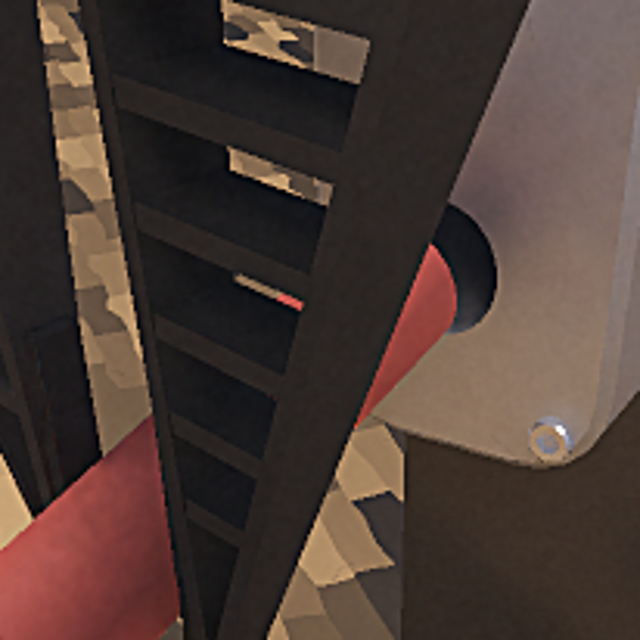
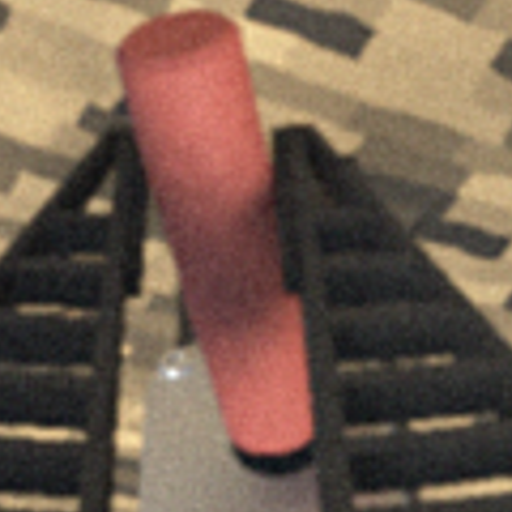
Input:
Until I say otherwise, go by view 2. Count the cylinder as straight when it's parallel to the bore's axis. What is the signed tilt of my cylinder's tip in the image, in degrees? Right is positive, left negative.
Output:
-4°

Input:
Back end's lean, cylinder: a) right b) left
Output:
a

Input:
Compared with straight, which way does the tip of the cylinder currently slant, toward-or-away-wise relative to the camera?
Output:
Toward the camera

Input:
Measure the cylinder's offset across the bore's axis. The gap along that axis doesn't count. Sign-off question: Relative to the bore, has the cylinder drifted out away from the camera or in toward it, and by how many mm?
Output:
In toward the camera, 1.2 mm
